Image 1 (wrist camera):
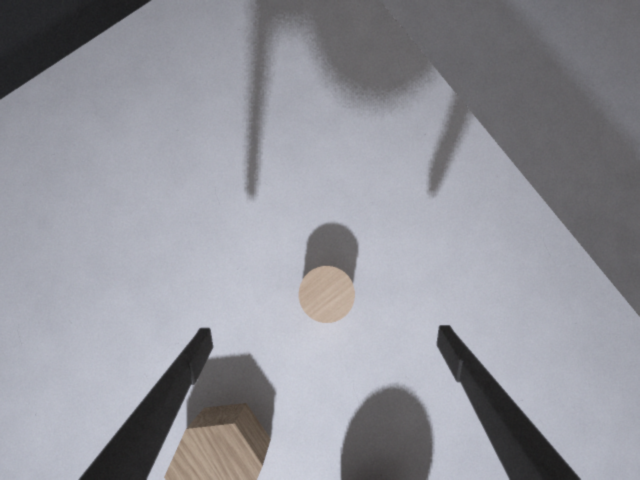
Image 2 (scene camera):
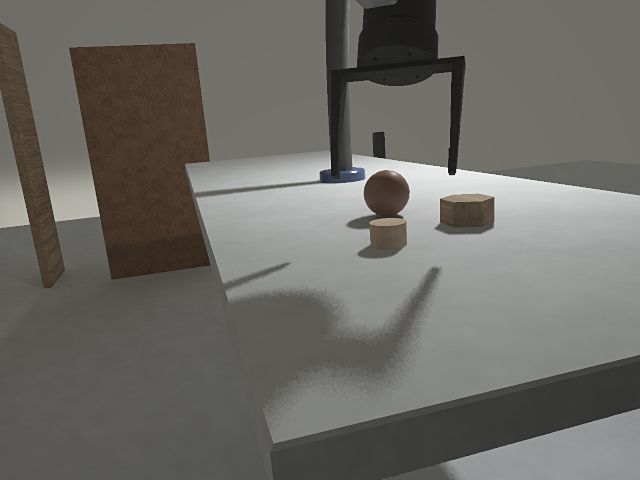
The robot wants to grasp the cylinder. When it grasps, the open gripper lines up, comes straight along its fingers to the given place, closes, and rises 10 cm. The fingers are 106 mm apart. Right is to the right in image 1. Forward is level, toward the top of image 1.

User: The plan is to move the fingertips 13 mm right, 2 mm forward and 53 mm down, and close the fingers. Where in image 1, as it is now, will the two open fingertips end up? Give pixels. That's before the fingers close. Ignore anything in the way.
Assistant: [262, 315] and [425, 314]

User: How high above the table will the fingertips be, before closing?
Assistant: 10 mm

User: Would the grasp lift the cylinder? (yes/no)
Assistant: no

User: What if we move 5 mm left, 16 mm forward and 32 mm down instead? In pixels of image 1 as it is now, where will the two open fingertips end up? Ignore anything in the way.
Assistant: [225, 297] and [406, 295]

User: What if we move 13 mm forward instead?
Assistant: [213, 309] and [436, 306]

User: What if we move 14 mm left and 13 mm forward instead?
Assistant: [184, 310] and [406, 307]

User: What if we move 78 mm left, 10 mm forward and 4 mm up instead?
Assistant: [42, 317] and [269, 315]
